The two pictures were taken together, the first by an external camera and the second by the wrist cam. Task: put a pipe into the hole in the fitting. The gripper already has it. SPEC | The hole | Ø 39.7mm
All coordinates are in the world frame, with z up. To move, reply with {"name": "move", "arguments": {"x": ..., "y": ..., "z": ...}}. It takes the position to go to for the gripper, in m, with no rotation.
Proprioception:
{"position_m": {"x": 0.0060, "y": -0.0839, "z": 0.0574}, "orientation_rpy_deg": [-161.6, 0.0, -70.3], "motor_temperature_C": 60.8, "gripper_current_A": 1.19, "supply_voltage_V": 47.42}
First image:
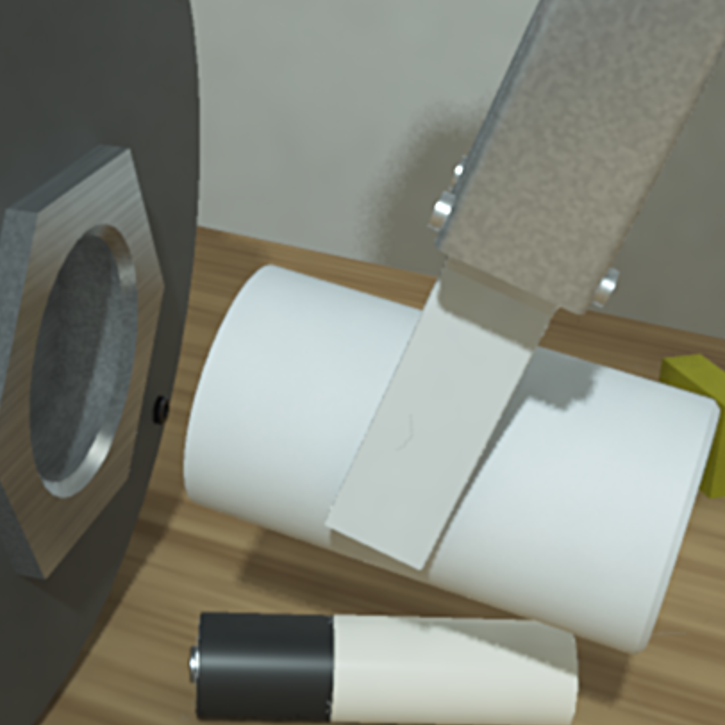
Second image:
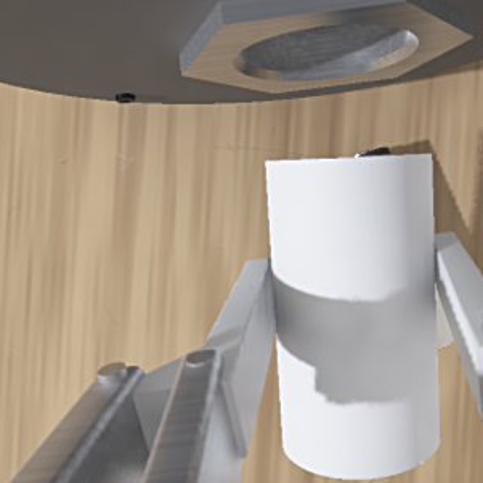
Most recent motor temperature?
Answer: 60.8 C
